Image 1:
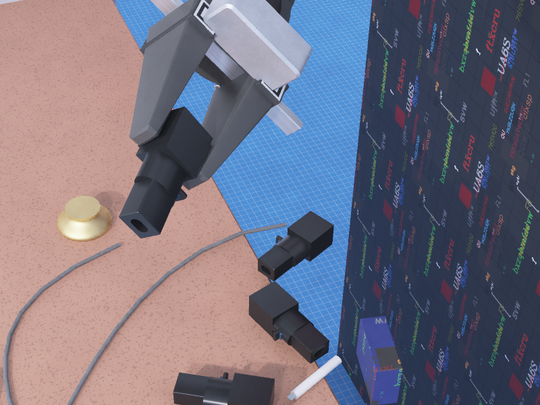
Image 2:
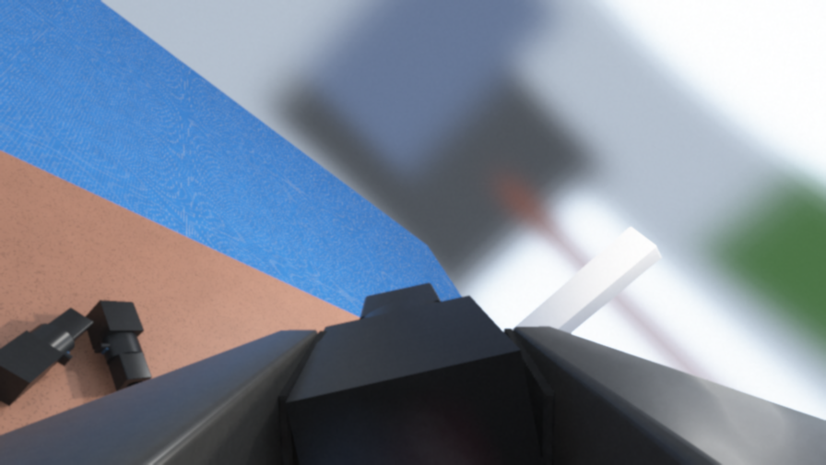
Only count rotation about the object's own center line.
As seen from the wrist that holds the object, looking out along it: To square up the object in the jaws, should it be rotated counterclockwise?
No
